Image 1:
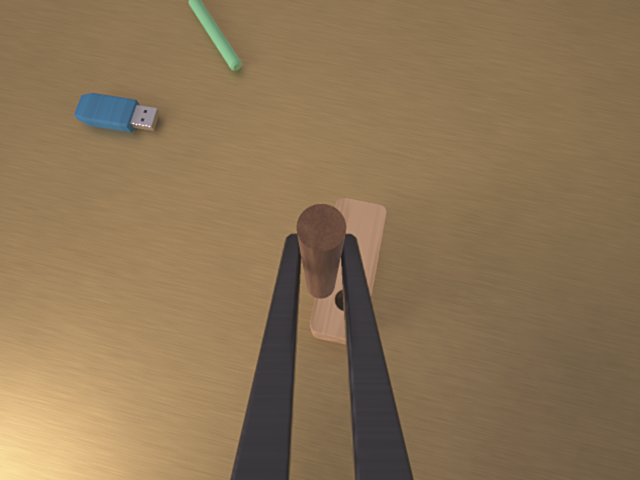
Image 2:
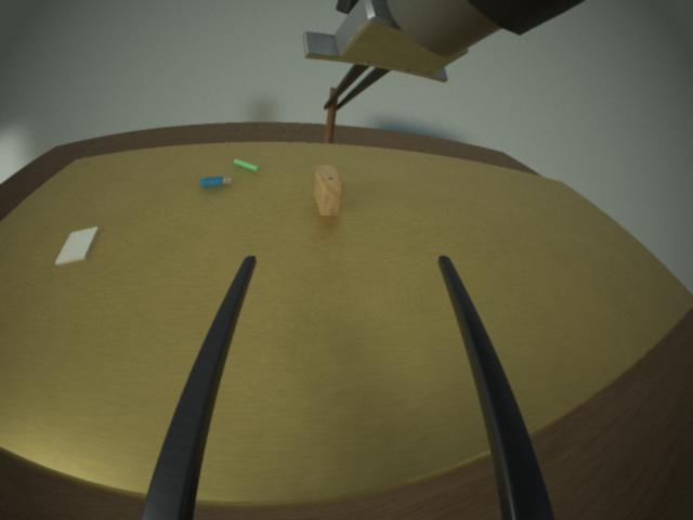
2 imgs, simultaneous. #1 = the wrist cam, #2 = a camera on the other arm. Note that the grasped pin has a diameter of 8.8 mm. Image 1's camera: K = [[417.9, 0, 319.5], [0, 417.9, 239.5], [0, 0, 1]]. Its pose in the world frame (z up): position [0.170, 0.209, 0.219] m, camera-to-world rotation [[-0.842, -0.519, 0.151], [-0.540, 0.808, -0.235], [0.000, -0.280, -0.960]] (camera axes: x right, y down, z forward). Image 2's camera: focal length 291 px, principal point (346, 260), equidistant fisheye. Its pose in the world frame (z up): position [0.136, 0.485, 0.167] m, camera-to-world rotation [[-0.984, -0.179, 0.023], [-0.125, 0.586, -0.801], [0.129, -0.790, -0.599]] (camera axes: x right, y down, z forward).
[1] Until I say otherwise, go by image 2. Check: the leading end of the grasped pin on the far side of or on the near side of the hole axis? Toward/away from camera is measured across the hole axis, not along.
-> near side
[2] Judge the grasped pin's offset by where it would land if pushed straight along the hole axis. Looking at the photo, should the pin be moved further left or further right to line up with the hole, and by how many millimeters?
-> Further right, 9 mm
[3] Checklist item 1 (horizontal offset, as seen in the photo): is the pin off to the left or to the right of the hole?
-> Left
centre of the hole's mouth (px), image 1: (345, 299)
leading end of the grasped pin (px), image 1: (320, 284)
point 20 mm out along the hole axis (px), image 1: (349, 292)
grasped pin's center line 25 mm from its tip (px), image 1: (321, 266)
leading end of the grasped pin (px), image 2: (328, 141)
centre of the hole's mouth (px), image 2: (332, 178)
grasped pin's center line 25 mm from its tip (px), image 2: (331, 118)
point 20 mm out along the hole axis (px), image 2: (334, 161)
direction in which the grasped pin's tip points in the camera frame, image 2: [-0.13, 0.79, 0.60]
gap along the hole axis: 43 mm
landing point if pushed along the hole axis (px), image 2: (324, 179)
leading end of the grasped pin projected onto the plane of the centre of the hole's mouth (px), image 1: (320, 303)
